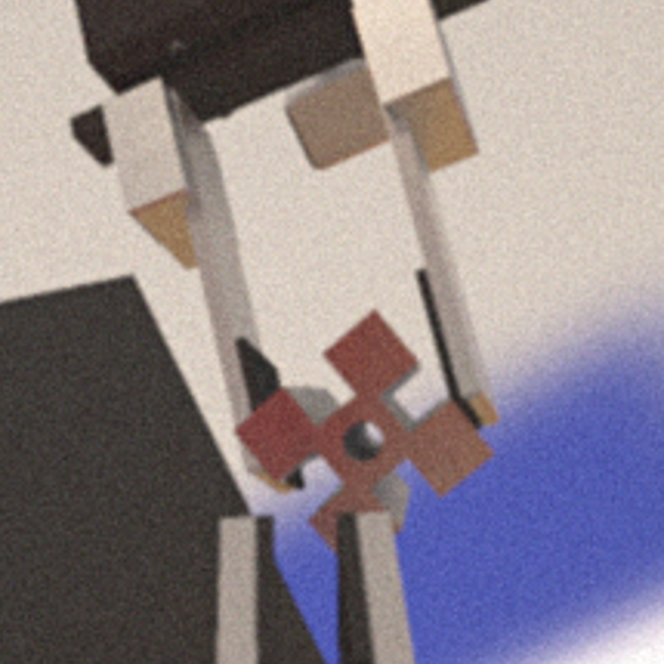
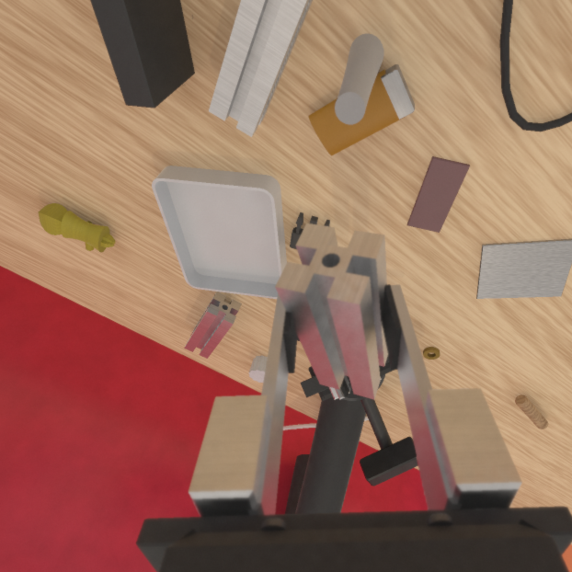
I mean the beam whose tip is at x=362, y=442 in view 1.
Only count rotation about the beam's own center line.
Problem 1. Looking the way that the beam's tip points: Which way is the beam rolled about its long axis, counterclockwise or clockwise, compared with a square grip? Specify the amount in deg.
21.1 degrees clockwise
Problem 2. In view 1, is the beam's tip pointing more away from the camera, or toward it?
Toward
